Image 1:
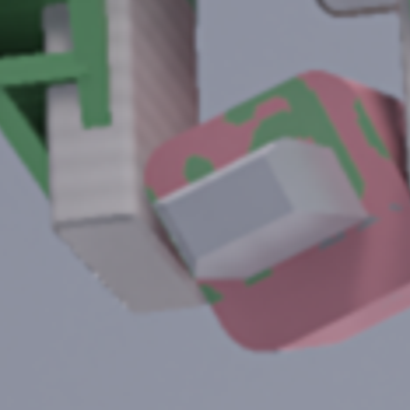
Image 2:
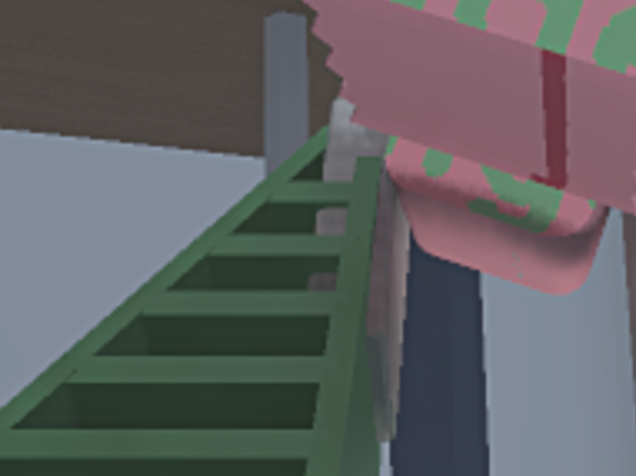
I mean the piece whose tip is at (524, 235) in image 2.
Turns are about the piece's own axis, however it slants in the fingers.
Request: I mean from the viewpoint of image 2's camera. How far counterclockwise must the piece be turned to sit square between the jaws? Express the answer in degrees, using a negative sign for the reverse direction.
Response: 19.2

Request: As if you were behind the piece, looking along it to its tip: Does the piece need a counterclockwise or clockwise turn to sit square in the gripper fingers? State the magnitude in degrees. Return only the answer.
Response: 19.2° counterclockwise

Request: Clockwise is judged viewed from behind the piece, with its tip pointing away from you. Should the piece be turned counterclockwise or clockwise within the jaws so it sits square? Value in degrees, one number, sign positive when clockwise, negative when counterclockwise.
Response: -19.2
